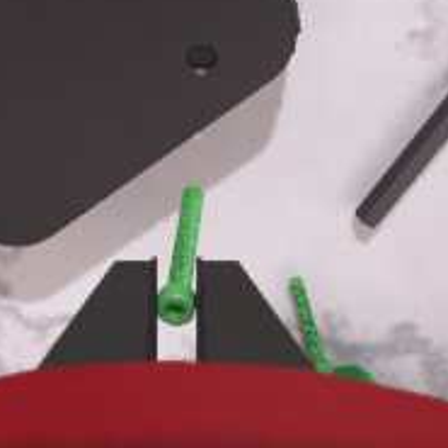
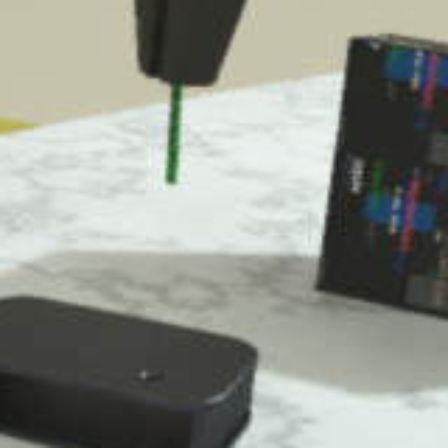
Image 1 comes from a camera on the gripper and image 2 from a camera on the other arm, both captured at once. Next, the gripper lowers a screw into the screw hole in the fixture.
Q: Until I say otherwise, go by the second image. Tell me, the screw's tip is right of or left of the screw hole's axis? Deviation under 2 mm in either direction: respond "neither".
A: neither
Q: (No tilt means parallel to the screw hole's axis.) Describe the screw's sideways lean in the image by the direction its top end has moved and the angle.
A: Left, 2°
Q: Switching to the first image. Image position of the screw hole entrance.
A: (201, 59)
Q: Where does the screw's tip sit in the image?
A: (193, 193)
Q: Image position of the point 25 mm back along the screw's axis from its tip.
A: (176, 304)
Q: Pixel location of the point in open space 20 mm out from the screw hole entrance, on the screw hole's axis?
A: (198, 110)
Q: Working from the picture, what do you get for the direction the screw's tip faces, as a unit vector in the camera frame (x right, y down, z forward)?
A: [0.09, -0.50, 0.86]
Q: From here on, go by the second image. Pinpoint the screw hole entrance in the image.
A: (152, 376)
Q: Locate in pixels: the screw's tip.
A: (171, 183)
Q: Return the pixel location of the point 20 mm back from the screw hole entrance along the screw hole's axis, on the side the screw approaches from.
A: (159, 295)
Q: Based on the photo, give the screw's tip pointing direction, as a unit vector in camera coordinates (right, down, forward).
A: [-0.08, 0.93, 0.36]
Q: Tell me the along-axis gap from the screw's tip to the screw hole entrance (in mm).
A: 46.2 mm
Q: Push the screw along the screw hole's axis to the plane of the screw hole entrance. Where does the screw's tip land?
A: (154, 376)
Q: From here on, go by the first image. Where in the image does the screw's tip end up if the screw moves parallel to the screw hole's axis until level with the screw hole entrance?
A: (201, 57)
